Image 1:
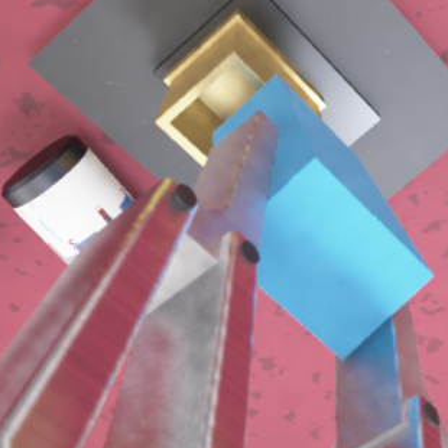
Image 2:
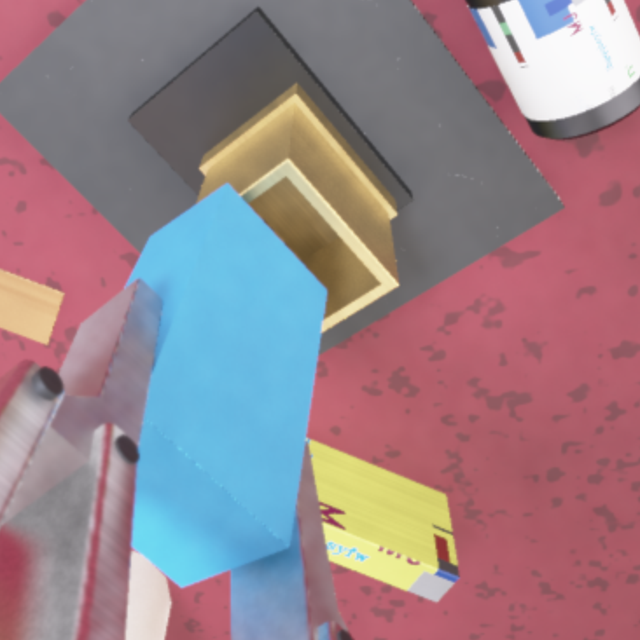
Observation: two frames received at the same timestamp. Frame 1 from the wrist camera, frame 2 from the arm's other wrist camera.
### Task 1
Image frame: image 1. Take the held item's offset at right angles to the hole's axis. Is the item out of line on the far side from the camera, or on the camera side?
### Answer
On the far side from the camera, 1.1 mm.

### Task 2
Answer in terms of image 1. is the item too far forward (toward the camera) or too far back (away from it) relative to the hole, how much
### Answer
too far back, 1.1 mm

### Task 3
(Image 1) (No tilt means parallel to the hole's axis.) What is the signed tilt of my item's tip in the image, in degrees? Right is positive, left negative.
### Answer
-5°

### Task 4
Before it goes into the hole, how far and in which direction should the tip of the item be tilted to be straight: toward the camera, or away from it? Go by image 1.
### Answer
5° toward the camera

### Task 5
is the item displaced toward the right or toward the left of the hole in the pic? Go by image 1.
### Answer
toward the right
